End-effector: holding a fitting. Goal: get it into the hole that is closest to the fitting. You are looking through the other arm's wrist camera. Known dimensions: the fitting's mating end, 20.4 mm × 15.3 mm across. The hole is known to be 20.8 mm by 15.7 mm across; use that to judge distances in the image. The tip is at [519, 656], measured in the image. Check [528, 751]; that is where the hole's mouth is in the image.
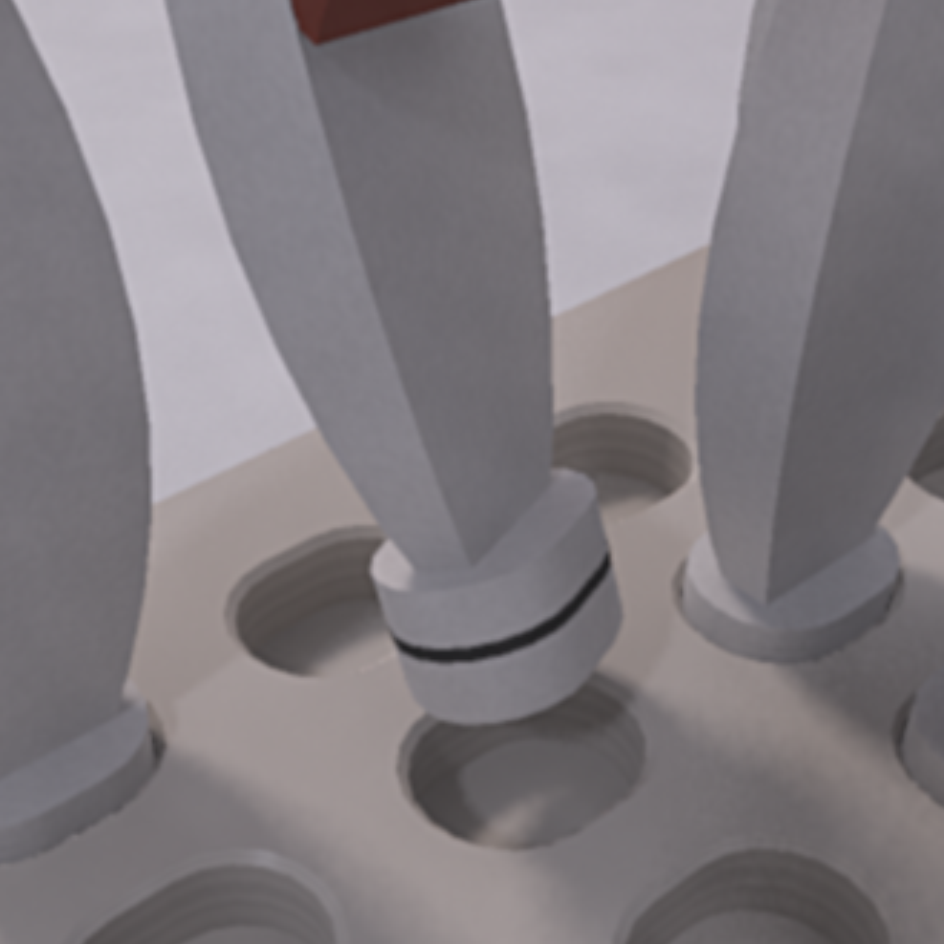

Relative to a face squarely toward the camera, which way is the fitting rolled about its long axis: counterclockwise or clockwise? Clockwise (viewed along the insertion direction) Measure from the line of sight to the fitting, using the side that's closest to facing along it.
Clockwise
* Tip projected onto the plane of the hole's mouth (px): [515, 714]
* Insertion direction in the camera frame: [0.01, 0.73, 0.69]
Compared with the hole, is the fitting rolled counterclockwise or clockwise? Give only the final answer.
Counterclockwise
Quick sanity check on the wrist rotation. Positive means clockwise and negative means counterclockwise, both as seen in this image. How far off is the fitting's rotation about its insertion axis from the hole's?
-22°
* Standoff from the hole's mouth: 6.7 mm
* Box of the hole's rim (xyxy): [408, 669, 647, 841]
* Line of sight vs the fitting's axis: 62 degrees
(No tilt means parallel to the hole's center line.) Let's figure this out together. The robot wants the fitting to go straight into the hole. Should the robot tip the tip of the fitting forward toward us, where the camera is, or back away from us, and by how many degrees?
Back away from us, 14 degrees.
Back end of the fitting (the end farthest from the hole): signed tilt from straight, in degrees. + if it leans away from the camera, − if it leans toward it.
14°
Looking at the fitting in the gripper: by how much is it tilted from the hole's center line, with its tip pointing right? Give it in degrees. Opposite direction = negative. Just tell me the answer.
+17
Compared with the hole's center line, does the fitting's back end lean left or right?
Left
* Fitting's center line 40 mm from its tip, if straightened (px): [551, 193]
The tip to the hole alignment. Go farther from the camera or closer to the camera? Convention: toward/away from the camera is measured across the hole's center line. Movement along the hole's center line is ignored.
Closer
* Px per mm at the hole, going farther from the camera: 9.1
